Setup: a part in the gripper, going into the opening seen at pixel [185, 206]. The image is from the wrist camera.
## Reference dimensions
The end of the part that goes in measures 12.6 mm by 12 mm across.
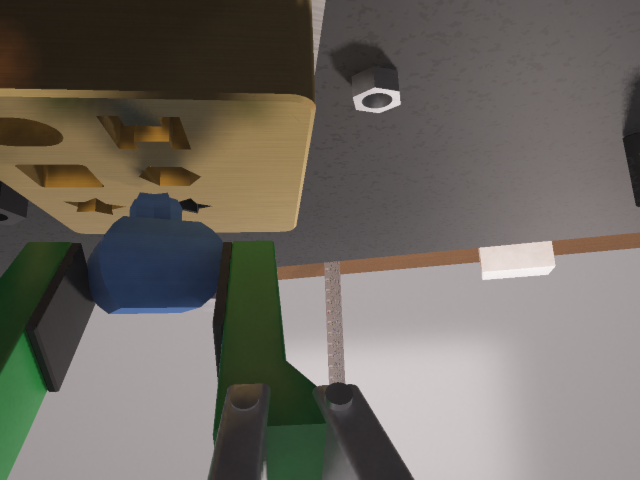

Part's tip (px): (155, 197)
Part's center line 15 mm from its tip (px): (154, 256)
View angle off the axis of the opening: 73°
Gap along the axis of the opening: 3.1 mm
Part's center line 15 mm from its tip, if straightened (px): (153, 256)
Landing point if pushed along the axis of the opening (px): (156, 185)
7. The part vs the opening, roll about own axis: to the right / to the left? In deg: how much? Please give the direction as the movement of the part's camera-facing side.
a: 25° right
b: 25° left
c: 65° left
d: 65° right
a
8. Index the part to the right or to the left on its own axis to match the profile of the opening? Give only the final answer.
Left
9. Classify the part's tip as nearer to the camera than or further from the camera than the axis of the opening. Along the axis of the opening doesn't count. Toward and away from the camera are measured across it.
Nearer
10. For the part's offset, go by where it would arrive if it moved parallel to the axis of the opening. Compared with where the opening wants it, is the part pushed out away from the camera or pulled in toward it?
Pulled in
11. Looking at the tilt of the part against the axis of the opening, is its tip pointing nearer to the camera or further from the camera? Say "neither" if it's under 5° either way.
neither
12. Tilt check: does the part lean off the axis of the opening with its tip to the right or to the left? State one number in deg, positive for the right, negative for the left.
-1
